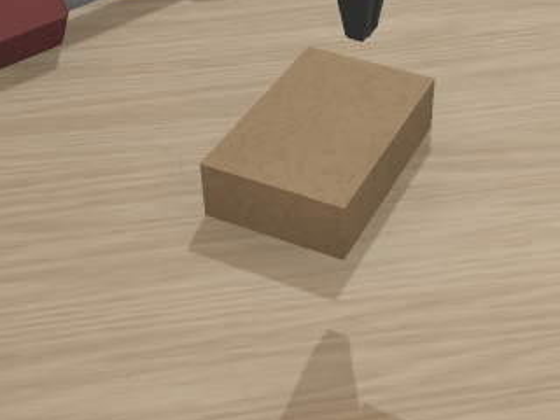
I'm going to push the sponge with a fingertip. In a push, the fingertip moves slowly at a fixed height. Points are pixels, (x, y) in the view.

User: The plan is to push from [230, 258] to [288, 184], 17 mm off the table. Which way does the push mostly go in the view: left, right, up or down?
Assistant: up

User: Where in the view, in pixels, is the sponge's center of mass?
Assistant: [324, 144]

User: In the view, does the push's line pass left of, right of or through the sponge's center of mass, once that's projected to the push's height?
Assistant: Through it

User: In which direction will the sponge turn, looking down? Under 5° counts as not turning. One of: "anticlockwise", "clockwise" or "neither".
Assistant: neither
